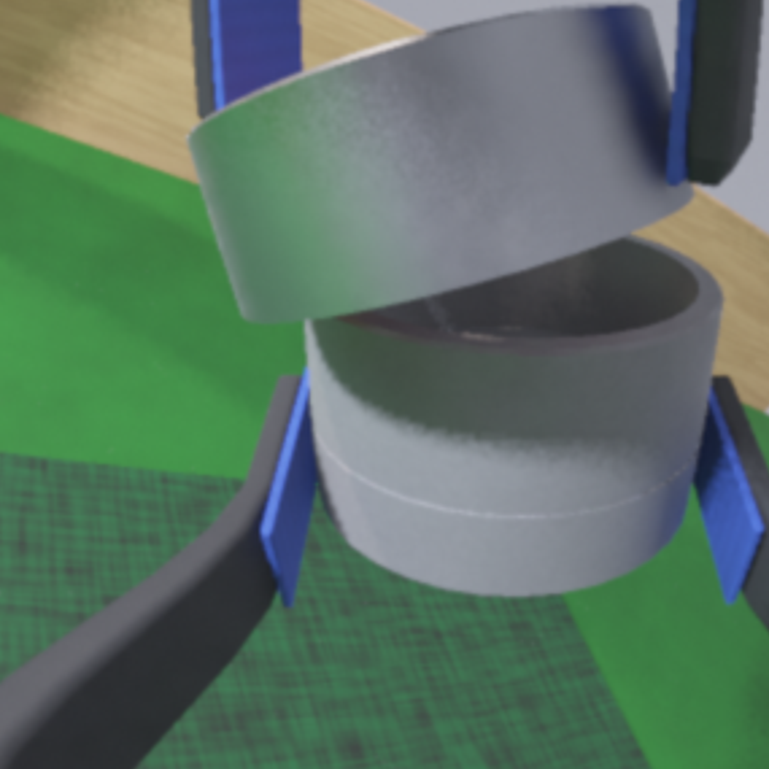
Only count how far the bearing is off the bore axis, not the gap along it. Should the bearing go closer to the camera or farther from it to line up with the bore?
Farther
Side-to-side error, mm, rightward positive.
-4.3 mm
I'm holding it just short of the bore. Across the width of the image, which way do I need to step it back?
To the right.
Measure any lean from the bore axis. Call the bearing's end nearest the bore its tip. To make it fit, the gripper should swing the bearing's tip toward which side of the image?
Left
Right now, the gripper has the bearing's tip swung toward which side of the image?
Right
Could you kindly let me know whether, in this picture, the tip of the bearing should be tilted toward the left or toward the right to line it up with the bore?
The tip should be tilted toward the left.
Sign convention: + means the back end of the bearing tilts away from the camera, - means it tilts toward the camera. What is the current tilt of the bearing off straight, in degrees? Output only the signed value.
+7
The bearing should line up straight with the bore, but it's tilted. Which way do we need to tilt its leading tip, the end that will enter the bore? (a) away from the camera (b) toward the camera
a
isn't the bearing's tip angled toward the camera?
yes
